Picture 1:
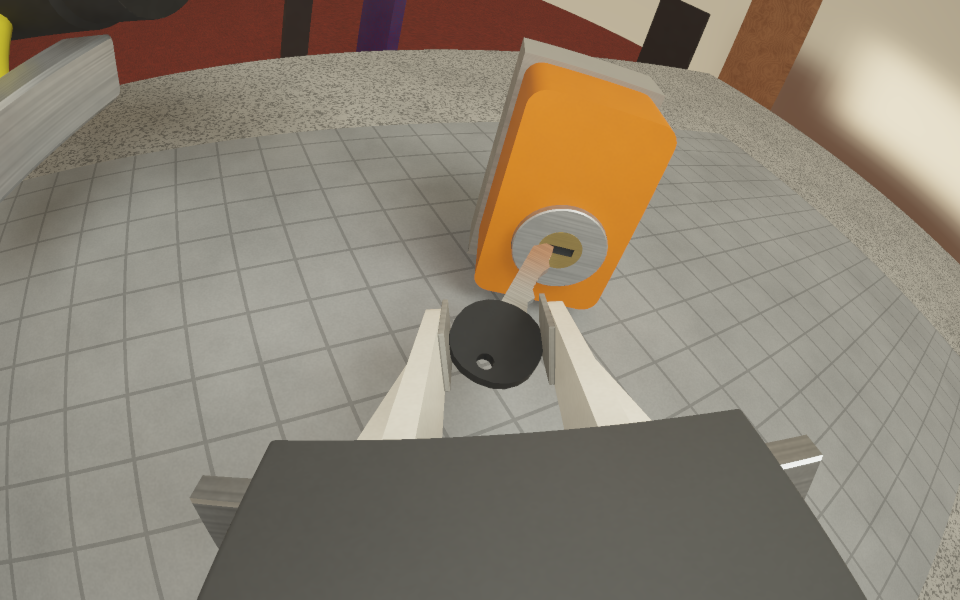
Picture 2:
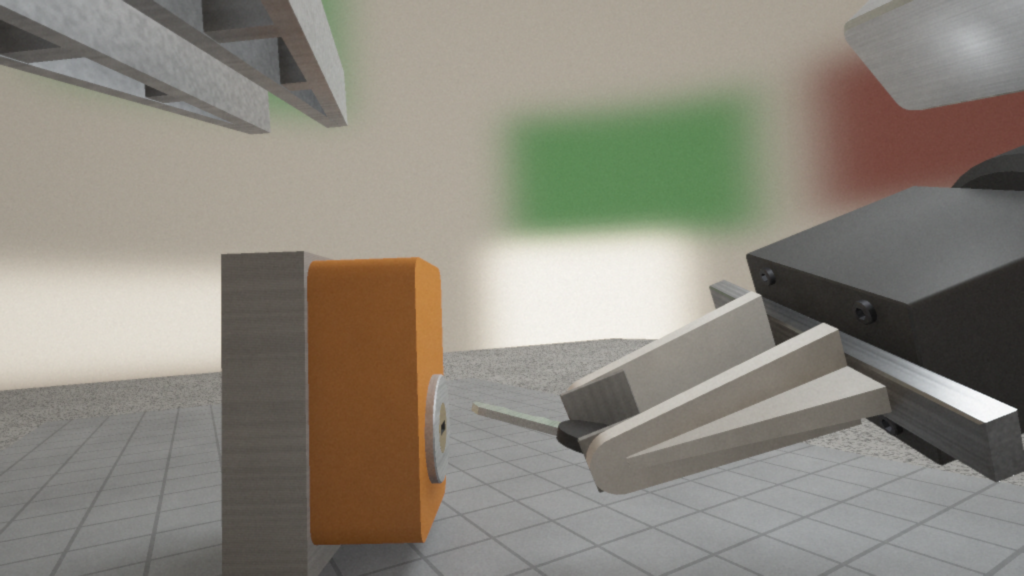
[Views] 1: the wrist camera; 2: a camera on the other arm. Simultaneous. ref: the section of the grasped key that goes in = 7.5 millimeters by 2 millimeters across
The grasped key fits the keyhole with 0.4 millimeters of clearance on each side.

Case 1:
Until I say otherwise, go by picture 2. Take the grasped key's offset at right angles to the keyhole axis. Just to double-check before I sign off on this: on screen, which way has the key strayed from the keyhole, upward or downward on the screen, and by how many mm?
Upward, 5 mm
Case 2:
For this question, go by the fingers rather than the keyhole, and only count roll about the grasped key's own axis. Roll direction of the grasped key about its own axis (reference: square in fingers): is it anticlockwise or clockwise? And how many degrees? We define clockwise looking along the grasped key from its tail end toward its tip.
Clockwise, 14.4 degrees
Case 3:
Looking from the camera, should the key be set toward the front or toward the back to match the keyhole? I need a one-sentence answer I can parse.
It should be set toward the back.
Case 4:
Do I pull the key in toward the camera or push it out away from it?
Push it out away from the camera, 7 mm.
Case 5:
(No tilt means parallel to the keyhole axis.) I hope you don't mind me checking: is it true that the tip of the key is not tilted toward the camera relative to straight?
Yes
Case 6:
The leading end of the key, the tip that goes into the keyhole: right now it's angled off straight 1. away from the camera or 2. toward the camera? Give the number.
1
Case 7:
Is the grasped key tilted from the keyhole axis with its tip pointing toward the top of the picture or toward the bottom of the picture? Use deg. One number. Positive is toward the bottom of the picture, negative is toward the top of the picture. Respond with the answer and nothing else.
-15.1
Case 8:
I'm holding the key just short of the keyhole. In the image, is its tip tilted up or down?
Up
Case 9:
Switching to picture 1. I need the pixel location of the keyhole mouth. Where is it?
(559, 250)
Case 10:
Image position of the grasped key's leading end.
(548, 247)
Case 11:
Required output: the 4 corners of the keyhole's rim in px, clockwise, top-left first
(548, 243), (574, 250), (571, 257), (545, 251)
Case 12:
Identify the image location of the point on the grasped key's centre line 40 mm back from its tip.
(485, 361)
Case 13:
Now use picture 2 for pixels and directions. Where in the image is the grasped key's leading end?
(473, 405)
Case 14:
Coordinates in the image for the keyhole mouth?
(442, 427)
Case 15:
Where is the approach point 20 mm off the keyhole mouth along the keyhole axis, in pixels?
(515, 425)
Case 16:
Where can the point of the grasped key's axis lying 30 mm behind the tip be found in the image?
(584, 435)
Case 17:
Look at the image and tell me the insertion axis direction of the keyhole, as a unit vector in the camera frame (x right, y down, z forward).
[-1.00, 0.03, 0.02]
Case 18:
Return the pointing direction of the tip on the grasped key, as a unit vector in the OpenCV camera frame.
[-0.91, -0.15, 0.38]
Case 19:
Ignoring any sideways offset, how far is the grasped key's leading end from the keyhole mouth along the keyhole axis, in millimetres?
9 mm
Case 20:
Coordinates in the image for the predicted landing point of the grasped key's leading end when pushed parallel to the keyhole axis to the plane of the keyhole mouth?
(438, 406)
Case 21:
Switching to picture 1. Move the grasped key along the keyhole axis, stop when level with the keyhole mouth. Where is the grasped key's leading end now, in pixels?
(547, 227)
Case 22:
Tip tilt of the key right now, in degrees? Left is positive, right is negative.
-23.4°
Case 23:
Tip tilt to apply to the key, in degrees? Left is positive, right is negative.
+23.4°
